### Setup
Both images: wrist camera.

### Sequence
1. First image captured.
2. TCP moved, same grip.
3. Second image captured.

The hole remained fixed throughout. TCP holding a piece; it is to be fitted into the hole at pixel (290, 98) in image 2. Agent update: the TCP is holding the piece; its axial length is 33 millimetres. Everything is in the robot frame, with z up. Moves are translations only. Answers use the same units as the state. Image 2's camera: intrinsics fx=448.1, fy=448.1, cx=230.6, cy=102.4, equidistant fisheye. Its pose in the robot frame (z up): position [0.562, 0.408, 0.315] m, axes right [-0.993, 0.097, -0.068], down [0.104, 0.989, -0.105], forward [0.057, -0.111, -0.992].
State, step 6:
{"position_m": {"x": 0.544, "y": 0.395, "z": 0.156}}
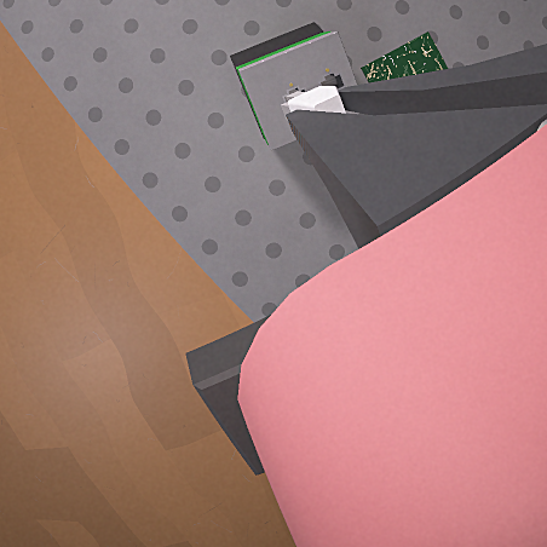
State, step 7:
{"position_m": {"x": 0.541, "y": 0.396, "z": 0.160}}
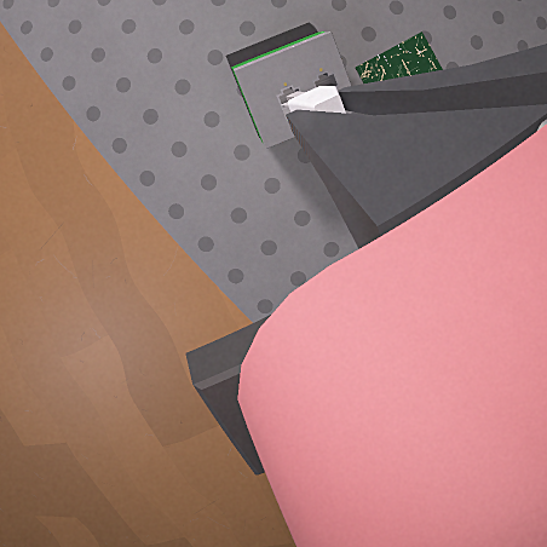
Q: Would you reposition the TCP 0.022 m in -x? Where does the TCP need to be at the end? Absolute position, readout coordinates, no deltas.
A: {"x": 0.519, "y": 0.396, "z": 0.160}
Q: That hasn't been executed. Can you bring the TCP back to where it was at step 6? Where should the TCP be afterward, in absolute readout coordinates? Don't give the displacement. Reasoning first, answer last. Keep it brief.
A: Now at {"x": 0.541, "y": 0.396, "z": 0.160}
Move by {"x": 0.003, "y": -0.001, "z": -0.004}
x: 0.541 + 0.003 = 0.544
y: 0.396 - 0.001 = 0.395
z: 0.160 - 0.004 = 0.156
Final answer: {"x": 0.544, "y": 0.395, "z": 0.156}
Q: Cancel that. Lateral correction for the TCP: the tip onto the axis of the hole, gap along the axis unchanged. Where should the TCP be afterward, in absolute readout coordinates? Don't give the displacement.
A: {"x": 0.531, "y": 0.402, "z": 0.158}
